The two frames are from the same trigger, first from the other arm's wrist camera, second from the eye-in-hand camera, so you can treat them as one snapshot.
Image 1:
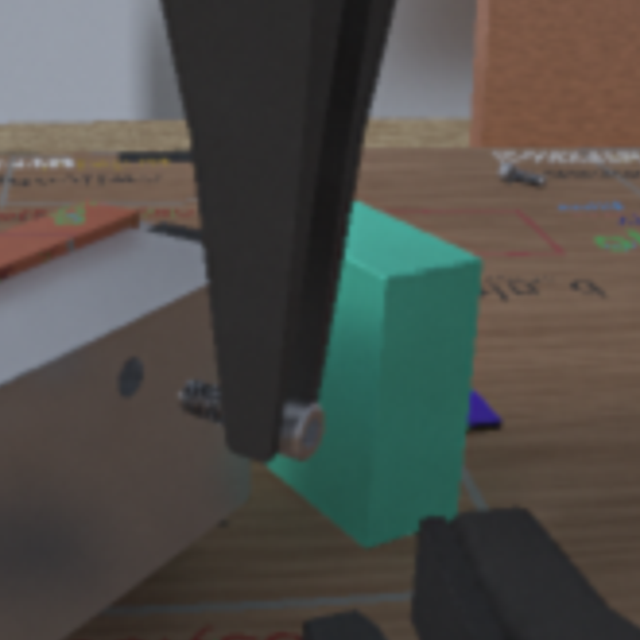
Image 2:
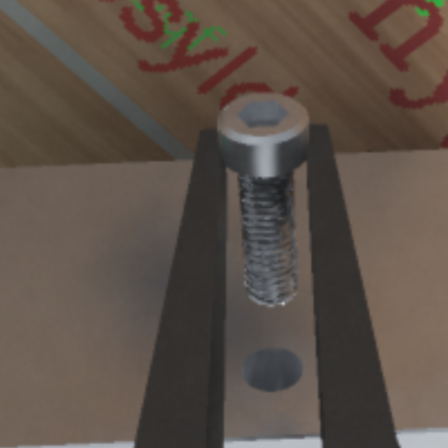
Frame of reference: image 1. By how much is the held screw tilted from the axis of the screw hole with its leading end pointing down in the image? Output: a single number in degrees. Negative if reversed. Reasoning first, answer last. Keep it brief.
Leading end at (189, 395)
20 mm back along its center line: (293, 428)
If it were straight, that would be at (293, 428)
The difference has a component of 0.1 px down in the image
At about 6.39 px/mm, that's 0.1 / 6.39 = 0.0 mm
Its tail end leans asin(0.0 / 20) = 0° that way
Final answer: 0
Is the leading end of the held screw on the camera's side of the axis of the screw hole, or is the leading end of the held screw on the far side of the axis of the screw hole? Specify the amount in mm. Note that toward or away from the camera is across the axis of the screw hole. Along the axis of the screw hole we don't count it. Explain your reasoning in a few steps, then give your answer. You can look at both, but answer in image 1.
Image 1: leading end at (189, 395), screw hole at (130, 377)
Image 2: leading end at (272, 289), screw hole at (272, 369)
Let g be the gap along the axis, d the offset away from image 1's camera, and s the offset downward in image 1
s ≈ 0.0 mm
In image 1 it looks 10.1 mm out along the axis: 0.83 g + 0.56 d = 10.1
In image 2 it looks 0.5 mm across the axis (right is positive): -0.84 d + 0.54 s = 0.5
Solving: g = 12.6 mm, d = -0.6 mm
Final answer: camera's side, 0.6 mm
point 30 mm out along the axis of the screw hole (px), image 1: (281, 424)
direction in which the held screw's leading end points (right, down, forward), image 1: [-0.81, -0.19, 0.56]
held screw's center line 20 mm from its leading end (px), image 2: (264, 140)
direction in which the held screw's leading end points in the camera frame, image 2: [0.02, 0.82, 0.57]
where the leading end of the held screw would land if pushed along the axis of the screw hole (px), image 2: (276, 371)
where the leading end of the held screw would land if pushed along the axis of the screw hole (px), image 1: (129, 377)
